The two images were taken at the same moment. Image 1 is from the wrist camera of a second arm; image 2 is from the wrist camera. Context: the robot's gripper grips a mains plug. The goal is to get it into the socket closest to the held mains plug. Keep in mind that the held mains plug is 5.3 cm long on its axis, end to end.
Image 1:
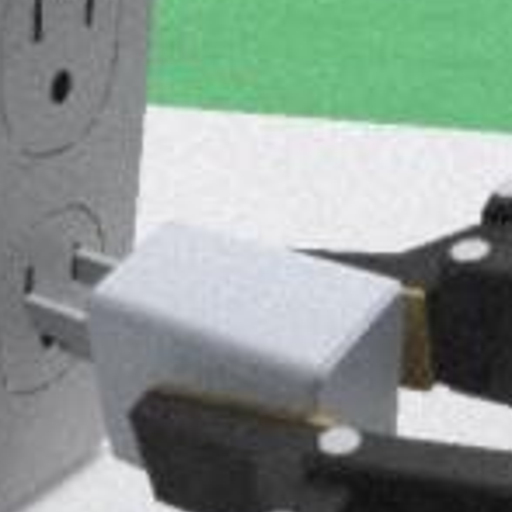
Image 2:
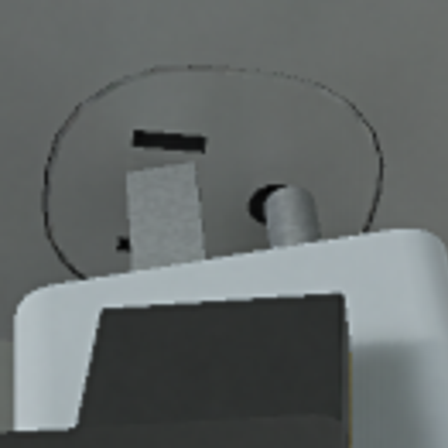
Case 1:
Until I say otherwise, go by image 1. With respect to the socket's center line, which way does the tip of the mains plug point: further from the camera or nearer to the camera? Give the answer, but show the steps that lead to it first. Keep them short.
Tip at x=58, y=311
50 mm back along its center line: x=338, y=415
If it were straight, that would be at x=347, y=408
The difference has a component of 4.7 px nearer to the camera
At about 2.23 px/mm, that's 4.7 / 2.23 = 2.1 mm
Its back end leans asin(2.1 / 50) = 2° that way, so its tip points further from the camera
So: Further

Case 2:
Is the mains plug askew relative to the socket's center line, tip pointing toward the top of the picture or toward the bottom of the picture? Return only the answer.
Up

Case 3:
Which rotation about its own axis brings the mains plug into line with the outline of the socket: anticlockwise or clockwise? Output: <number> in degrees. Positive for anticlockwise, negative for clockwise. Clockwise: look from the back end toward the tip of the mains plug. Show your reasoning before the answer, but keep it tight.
Across its tip, its midline runs from x=31, y=336 to x=84, y=286
Matched to the socket, that would run from x=30, y=324 to x=85, y=297
So it's rolled about 19° anticlockwise
So: -19

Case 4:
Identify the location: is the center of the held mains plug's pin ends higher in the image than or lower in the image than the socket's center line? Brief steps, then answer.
Tip at x=58, y=311, socket at x=51, y=302
Gap along the axis ≈ 1.6 mm
Pushed straight in, it lands at x=51, y=308
Its miss has a component of 6.1 px toward the bottom of the picture
Scale that way ≈ 6.06 px/mm
Offset = 6.1 / 6.06 = 1.0 mm
So: Lower
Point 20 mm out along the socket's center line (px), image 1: x=155, y=336
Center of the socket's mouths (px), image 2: x=214, y=200
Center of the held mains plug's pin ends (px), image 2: x=227, y=211
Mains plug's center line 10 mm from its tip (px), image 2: x=237, y=289
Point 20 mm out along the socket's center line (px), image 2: x=234, y=353
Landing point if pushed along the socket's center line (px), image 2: x=226, y=200
